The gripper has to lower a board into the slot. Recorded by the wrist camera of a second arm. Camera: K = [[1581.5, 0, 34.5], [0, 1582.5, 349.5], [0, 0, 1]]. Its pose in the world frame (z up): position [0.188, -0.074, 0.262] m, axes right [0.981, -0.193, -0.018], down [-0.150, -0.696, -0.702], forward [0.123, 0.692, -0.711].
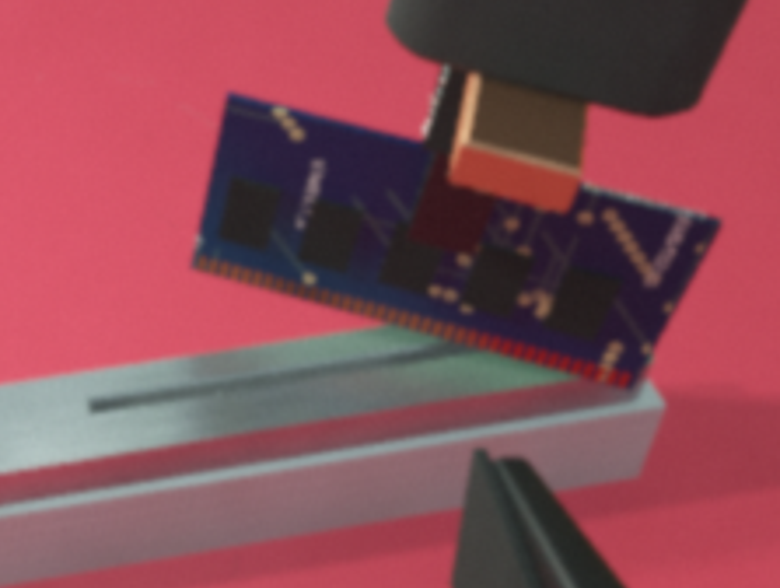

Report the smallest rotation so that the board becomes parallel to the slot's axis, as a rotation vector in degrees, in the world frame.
[-4, -5, 0]

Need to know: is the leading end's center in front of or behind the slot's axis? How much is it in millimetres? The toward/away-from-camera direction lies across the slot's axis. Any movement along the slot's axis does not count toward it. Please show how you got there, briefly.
Leading end at (406, 326), slot at (312, 370)
Gap along the axis ≈ 6.3 mm
Pushed straight in, it lands at (401, 351)
Its miss has a component of 33.9 px away from the viewer
Scale that way ≈ 4.01 px/mm
Offset = 33.9 / 4.01 = 8.5 mm
So: Behind, 8.5 mm

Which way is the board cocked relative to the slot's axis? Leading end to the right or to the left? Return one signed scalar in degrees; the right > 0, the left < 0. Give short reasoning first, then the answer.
Leading end at (406, 326)
10 mm back along its center line: (420, 286)
If it were straight, that would be at (415, 284)
The difference has a component of 6.2 px to the right
At about 6.04 px/mm, that's 6.2 / 6.04 = 1.0 mm
Its top leans asin(1.0 / 10) = 6° that way, so its leading end points to the left
So: -6

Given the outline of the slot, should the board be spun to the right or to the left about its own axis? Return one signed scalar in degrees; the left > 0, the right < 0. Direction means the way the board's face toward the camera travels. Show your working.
Across its leading end, its midline runs from (199, 269) to (621, 386)
Matched to the slot, that would run from (201, 346) to (601, 307)
So it's rolled about 29° to the left
So: -29

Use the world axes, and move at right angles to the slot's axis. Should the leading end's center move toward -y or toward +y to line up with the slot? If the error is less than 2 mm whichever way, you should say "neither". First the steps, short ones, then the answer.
Move to the right ≈ -14.5 mm, along [0.90, -0.44, 0.00]
Move away from the viewer ≈ -8.5 mm, along [0.44, 0.90, 0.00]
y: -14.5 × -0.44 + -8.5 × 0.9 = -1.3 mm
So: neither

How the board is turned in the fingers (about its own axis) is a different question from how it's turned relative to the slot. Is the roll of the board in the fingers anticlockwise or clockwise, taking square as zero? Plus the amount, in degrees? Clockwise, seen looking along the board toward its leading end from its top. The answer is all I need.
0 deg

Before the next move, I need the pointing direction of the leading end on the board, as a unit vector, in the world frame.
[-0.08, 0.07, -0.99]

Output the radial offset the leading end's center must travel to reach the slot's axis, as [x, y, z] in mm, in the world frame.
[-16.8, -1.1, 0.0]

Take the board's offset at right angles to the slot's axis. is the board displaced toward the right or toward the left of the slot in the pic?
toward the right

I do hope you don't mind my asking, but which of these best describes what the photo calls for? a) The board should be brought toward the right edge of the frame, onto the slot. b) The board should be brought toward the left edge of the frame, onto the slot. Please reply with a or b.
b
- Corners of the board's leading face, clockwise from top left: (200, 266), (621, 382), (621, 389), (198, 272)
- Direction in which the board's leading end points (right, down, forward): [-0.07, 0.67, 0.74]
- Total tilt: 6 deg
